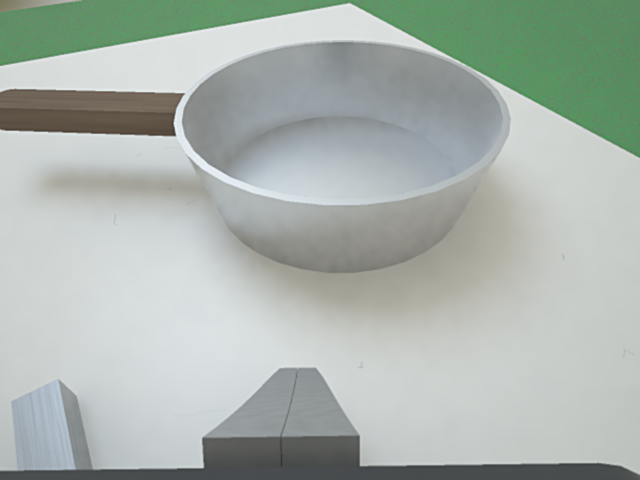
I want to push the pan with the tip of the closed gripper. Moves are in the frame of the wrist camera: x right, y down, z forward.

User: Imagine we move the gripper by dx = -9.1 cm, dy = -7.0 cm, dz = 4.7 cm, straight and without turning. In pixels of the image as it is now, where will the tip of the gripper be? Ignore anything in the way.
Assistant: (106, 199)

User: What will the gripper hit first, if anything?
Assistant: Nothing
